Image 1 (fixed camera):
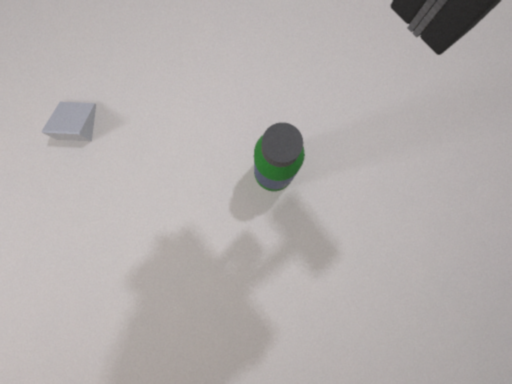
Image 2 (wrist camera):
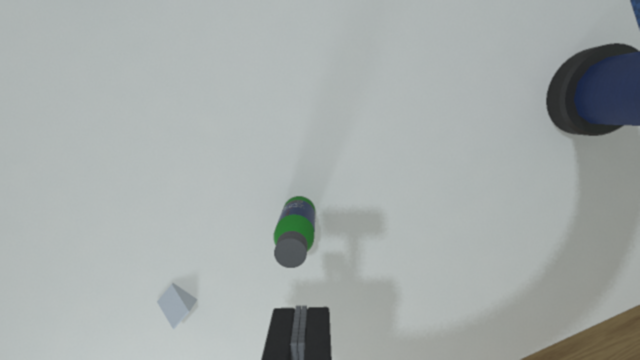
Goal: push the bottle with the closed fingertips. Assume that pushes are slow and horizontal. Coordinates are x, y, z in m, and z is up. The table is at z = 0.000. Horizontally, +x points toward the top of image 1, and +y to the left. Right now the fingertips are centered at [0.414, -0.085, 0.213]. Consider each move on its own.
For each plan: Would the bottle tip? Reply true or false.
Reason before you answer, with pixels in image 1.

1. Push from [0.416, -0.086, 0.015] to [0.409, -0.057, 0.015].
Center of mass: [277, 161]
Path: [315, 159] to [284, 166]
The push is 0.015 m up, and the edge of the base is 0.020 m past the center of mass.
Tipping takes table friction over about 1.3, and most tables have less.
Answer: false

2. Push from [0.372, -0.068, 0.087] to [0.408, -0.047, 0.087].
Center of mass: [277, 161]
Path: [311, 196] to [280, 146]
The push is 0.087 m up, and the edge of the base is 0.020 m past the center of mass.
Tipping takes table friction over about 0.2, and most tables have more.
Answer: true

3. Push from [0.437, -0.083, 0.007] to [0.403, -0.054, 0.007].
Center of mass: [277, 161]
Path: [310, 141] to [281, 174]
The push is 0.007 m up, and the edge of the base is 0.020 m past the center of mass.
Tipping takes table friction over about 2.9, and most tables have less.
Answer: false
